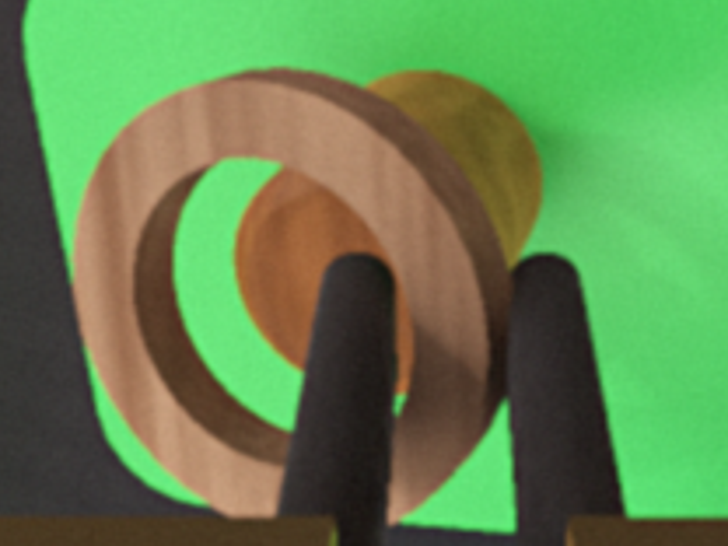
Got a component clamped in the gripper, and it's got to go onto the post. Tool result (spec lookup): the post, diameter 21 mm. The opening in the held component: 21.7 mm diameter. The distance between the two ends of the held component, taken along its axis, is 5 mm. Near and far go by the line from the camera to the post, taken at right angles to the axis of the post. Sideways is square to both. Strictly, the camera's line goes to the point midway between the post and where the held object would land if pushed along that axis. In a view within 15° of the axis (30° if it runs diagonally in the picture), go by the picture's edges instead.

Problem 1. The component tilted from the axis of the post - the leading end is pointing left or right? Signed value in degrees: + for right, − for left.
12
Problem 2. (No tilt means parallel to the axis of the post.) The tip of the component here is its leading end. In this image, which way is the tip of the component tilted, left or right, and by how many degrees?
Right, 12 degrees
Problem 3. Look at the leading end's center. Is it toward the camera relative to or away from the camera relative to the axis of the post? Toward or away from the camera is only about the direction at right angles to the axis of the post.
toward
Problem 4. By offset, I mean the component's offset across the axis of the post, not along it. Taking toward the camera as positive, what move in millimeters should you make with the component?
-4 mm
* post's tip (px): (349, 291)
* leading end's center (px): (304, 293)
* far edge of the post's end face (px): (294, 362)
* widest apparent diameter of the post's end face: 220 px
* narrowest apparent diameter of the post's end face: 185 px
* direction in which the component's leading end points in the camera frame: [0.42, -0.25, 0.87]
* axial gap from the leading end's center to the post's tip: 10 mm
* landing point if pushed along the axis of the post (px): (350, 235)
